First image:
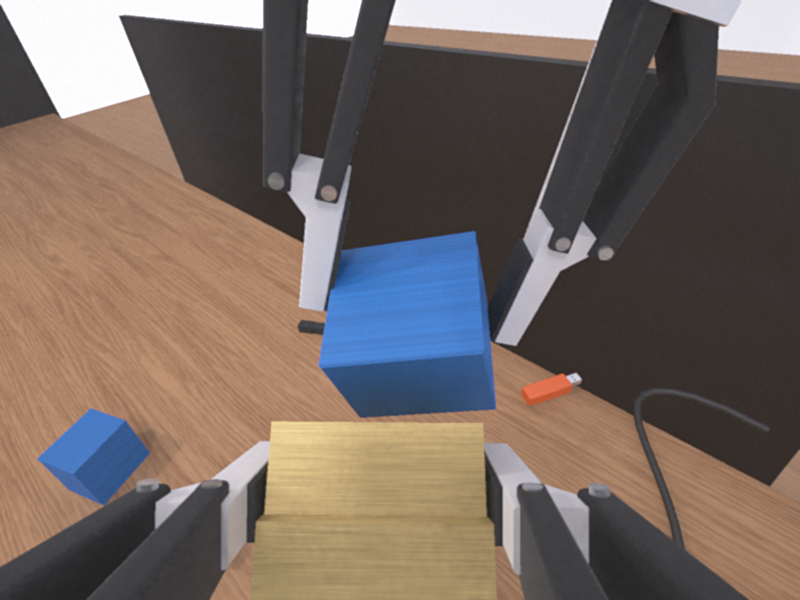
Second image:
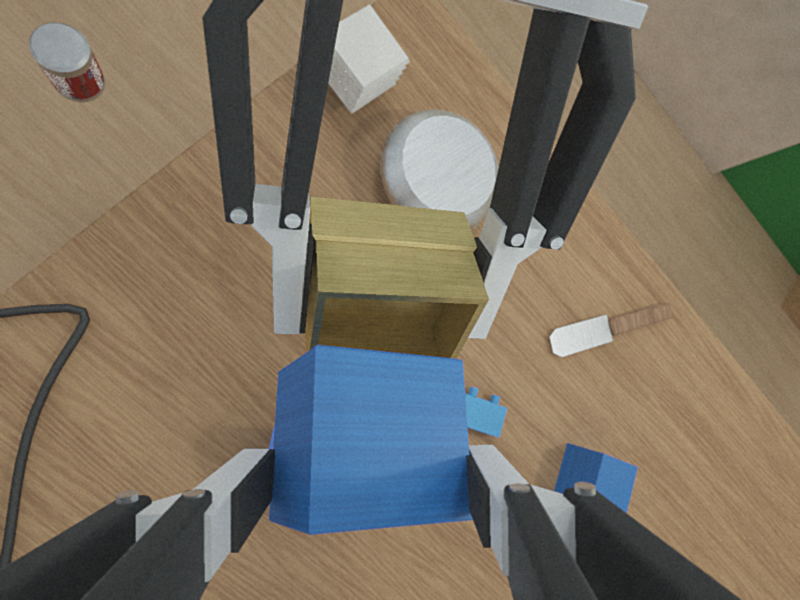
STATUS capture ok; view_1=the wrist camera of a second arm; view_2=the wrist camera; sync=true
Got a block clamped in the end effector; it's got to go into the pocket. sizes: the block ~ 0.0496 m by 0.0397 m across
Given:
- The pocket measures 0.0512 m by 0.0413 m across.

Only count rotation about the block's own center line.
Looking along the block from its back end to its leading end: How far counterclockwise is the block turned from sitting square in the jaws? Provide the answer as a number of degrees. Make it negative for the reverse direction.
-28
